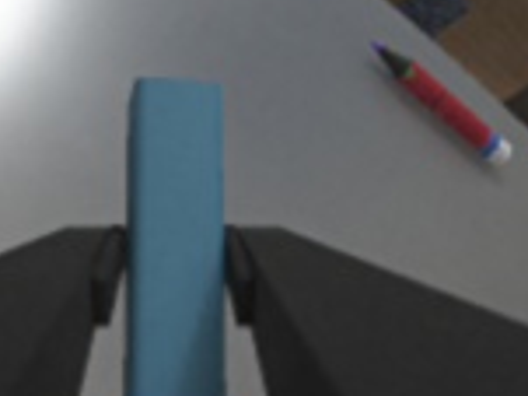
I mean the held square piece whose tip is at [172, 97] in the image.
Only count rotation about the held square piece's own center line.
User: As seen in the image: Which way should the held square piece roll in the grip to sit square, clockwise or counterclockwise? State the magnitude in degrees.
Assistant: counterclockwise, 9°
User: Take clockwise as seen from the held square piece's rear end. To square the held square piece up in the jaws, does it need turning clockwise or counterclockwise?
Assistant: counterclockwise
